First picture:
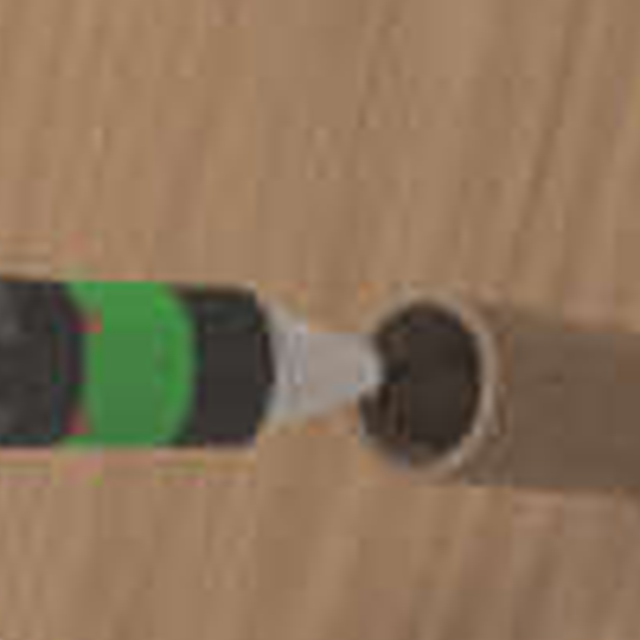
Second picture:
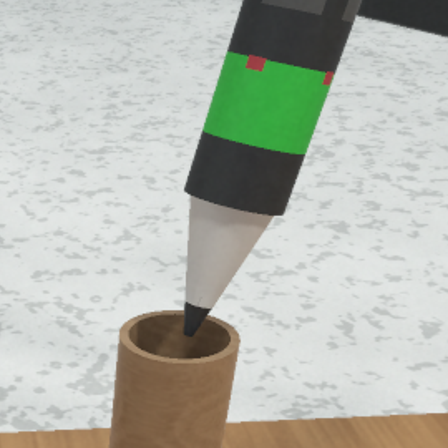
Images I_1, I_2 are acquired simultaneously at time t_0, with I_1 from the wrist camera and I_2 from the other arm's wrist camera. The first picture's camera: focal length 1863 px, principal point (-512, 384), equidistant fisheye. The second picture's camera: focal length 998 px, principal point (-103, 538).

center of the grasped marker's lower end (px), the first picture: (410, 372)
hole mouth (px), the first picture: (419, 383)
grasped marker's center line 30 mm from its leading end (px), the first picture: (101, 364)
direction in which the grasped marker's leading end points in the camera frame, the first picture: [0.99, 0.02, 0.14]
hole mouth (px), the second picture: (178, 335)
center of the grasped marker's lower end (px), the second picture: (188, 335)
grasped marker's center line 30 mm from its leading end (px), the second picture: (267, 102)
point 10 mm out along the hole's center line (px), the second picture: (187, 266)
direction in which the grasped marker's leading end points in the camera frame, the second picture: [-0.18, 0.86, 0.49]
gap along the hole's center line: 0 mm
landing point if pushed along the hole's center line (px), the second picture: (187, 337)
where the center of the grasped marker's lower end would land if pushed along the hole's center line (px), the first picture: (412, 372)
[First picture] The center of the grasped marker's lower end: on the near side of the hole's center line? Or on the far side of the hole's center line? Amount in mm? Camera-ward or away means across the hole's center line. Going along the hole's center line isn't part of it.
far side, 1 mm
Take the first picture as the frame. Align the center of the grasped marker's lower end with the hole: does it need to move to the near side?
yes
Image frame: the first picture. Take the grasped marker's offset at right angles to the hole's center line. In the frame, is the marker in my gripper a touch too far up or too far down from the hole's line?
up
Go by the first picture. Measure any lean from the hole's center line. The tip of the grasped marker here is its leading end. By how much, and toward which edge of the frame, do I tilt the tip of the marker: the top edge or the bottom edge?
5° toward the bottom edge
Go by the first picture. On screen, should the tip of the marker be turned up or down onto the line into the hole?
down
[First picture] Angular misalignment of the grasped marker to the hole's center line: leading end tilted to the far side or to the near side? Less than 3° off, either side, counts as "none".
near side
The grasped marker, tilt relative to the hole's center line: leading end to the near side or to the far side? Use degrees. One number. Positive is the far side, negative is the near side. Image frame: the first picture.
-15
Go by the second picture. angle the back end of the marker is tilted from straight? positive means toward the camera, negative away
-12°
